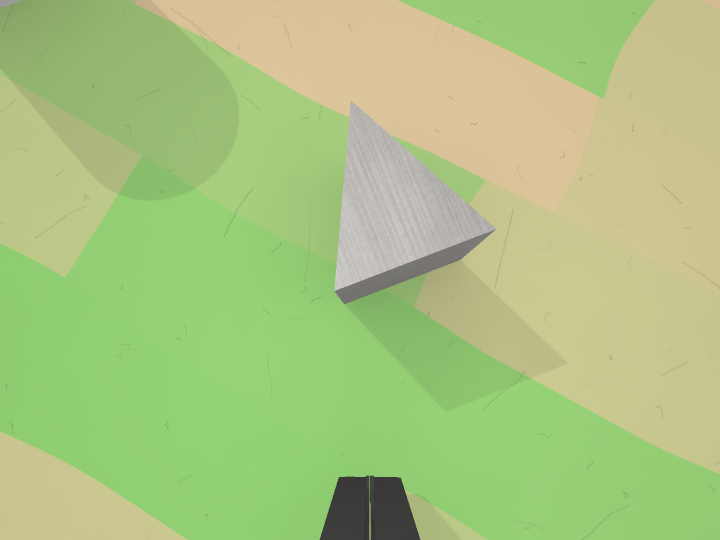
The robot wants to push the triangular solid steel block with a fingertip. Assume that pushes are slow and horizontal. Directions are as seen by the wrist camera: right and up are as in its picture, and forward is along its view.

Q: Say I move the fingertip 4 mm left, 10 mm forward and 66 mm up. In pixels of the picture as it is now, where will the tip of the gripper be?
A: (355, 242)

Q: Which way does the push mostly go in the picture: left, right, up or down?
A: up

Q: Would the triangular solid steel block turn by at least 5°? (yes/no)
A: yes
